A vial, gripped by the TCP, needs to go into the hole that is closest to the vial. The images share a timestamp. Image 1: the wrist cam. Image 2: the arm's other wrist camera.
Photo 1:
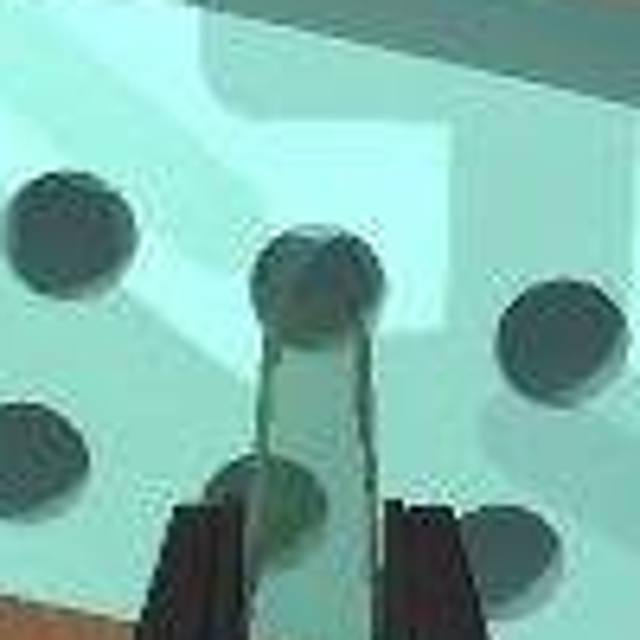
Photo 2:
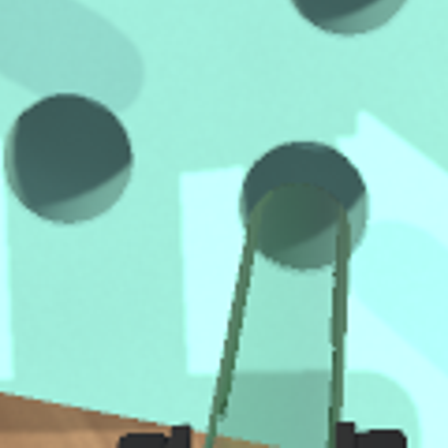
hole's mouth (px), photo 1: (318, 290)
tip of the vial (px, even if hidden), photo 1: (316, 342)
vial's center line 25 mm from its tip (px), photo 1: (314, 463)
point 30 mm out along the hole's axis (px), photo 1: (316, 424)
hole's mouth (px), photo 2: (303, 207)
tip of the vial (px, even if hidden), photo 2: (299, 230)
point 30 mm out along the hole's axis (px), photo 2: (285, 353)
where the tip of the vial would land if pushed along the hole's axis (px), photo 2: (304, 192)
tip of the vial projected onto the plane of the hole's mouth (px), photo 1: (316, 305)
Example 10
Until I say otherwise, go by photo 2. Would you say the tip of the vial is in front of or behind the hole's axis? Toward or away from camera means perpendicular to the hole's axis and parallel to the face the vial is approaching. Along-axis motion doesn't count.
in front
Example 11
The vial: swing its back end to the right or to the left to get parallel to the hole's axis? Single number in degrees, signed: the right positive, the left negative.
0
